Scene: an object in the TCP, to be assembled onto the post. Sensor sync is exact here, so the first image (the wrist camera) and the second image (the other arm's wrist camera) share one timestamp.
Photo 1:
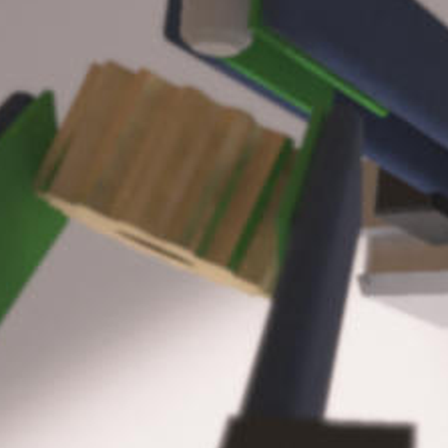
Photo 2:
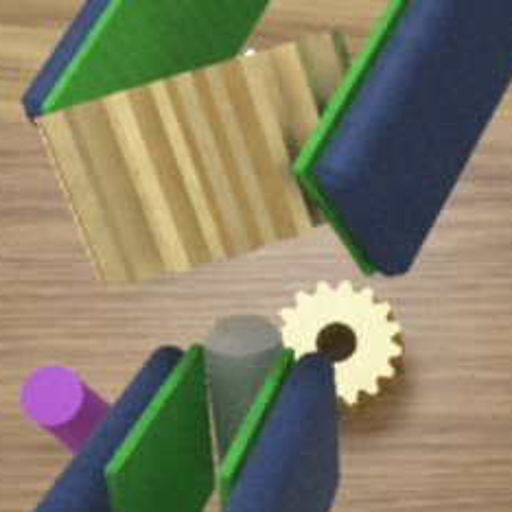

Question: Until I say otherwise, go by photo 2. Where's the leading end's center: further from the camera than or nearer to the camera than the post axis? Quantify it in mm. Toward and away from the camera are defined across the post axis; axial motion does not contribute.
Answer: 0.7 mm further
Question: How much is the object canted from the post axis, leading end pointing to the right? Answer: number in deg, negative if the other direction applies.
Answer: 13.3
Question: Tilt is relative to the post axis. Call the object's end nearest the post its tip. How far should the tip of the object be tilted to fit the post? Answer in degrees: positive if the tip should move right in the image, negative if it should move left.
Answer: -13.3°
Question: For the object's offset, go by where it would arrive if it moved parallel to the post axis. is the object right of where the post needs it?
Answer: yes
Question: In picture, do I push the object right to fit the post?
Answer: No
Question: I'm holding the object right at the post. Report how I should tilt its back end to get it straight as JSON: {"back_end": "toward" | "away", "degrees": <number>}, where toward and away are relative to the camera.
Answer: {"back_end": "toward", "degrees": 15.9}
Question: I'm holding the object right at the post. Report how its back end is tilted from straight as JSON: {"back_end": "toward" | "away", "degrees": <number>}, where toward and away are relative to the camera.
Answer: {"back_end": "away", "degrees": 15.9}
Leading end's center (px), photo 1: (214, 124)
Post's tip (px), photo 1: (215, 49)
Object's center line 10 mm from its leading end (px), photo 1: (184, 186)
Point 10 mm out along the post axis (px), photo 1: (211, 116)
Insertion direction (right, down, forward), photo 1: [0.04, -0.99, 0.12]
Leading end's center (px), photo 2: (246, 235)
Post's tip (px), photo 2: (241, 324)
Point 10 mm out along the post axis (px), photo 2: (233, 251)
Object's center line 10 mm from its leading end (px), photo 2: (218, 155)
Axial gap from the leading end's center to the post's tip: 11.6 mm
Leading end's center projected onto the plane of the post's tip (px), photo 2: (256, 321)
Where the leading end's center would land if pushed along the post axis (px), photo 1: (219, 45)
